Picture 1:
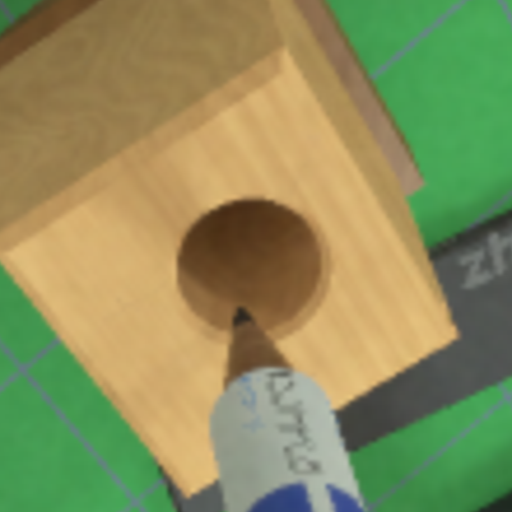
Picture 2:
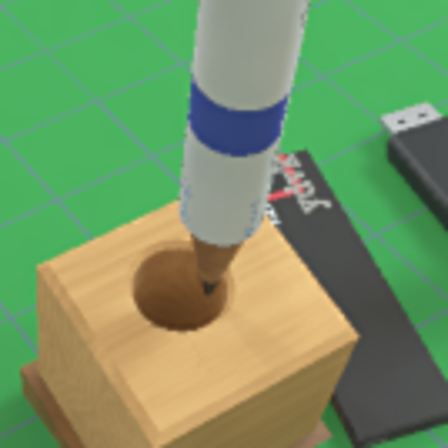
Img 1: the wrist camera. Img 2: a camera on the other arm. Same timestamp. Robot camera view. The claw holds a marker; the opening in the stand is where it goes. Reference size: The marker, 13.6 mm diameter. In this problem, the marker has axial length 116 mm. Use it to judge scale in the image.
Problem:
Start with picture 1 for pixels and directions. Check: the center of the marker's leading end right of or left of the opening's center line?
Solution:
left
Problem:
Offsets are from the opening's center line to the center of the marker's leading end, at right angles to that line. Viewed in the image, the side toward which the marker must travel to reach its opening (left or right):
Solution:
Right
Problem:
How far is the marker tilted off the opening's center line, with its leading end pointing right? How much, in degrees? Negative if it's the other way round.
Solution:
-1
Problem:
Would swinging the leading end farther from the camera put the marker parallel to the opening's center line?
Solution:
no
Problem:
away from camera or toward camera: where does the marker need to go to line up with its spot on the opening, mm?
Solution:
toward camera, 4.5 mm
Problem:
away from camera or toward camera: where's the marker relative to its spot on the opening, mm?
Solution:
away from camera, 4.5 mm
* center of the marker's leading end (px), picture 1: (240, 312)
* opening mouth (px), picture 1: (250, 272)
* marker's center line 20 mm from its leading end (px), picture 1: (263, 398)
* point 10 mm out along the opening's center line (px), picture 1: (261, 316)
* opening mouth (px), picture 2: (180, 286)
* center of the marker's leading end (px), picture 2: (208, 292)
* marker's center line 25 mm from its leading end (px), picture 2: (221, 211)
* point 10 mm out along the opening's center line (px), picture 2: (186, 256)
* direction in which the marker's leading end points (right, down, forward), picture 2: [-0.08, 0.51, 0.86]
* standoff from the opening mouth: 0.2 mm
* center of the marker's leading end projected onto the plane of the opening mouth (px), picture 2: (208, 293)
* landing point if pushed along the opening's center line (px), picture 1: (240, 311)
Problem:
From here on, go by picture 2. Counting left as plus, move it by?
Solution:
5.0 mm
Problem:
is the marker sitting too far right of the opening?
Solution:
yes
